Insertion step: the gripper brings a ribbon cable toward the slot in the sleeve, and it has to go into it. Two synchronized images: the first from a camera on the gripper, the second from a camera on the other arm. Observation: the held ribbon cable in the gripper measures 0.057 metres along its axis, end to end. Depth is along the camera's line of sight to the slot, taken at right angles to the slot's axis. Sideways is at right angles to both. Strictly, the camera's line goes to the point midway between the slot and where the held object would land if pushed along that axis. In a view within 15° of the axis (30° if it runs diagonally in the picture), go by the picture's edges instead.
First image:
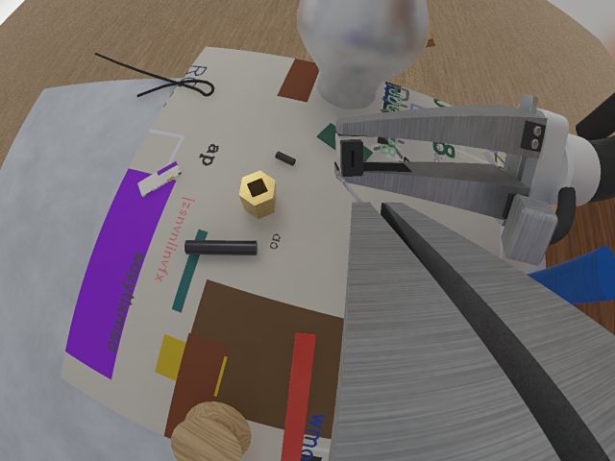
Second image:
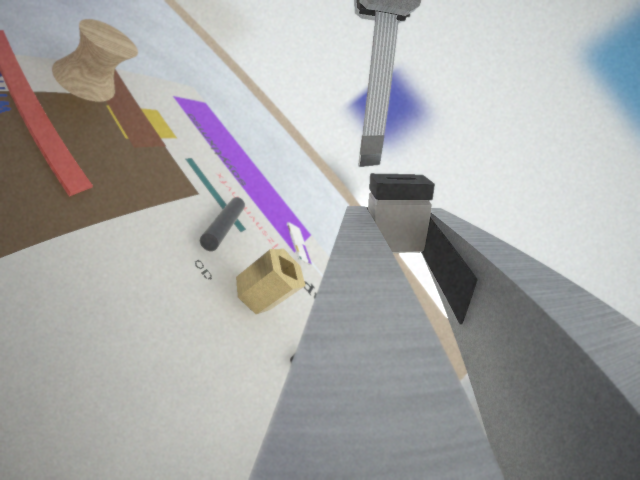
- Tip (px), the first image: [340, 178]
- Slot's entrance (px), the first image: [352, 159]
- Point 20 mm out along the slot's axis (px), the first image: [361, 173]
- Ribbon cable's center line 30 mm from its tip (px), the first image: [358, 200]
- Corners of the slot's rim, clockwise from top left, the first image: [351, 150], [354, 150], [354, 167], [351, 168]
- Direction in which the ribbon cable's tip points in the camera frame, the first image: [-0.15, -0.45, 0.88]
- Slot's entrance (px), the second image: [402, 178]
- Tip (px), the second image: [369, 165]
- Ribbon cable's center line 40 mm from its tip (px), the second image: [385, 37]
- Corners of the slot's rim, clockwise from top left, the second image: [387, 177], [414, 178], [416, 179], [388, 178]
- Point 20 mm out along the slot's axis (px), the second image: [407, 112]
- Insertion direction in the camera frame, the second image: [0.00, 0.88, 0.47]
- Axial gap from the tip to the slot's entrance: 0.21 cm
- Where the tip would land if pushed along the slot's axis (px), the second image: [368, 171]
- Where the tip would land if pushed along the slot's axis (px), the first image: [339, 176]

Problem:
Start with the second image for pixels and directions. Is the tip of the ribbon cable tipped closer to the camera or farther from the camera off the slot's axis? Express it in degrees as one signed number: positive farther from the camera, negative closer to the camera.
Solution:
4.5

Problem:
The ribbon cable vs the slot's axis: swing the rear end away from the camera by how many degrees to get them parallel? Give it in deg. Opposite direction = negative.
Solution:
4.5

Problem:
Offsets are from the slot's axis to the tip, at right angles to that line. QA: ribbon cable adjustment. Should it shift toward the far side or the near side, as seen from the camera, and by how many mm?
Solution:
Near side, 4.0 mm

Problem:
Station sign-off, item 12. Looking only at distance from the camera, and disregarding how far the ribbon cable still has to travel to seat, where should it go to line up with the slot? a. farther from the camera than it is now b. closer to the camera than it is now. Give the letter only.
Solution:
b

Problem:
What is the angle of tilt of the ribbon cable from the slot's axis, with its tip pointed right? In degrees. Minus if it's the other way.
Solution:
-5.0

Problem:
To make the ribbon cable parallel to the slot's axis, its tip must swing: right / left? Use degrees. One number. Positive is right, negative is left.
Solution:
5.0

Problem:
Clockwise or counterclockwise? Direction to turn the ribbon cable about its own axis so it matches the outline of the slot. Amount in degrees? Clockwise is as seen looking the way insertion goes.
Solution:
Clockwise, 26.8 degrees

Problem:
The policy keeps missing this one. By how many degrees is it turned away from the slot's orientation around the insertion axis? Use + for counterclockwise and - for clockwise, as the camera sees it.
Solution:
26.8°

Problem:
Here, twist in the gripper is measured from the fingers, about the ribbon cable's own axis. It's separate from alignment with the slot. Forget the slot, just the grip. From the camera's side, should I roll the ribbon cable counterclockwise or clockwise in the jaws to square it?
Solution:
clockwise

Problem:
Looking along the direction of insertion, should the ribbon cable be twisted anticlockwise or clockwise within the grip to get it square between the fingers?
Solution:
clockwise

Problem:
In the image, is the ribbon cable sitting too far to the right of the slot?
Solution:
No

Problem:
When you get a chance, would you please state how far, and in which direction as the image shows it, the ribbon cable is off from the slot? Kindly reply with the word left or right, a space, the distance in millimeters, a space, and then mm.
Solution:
left 10.4 mm
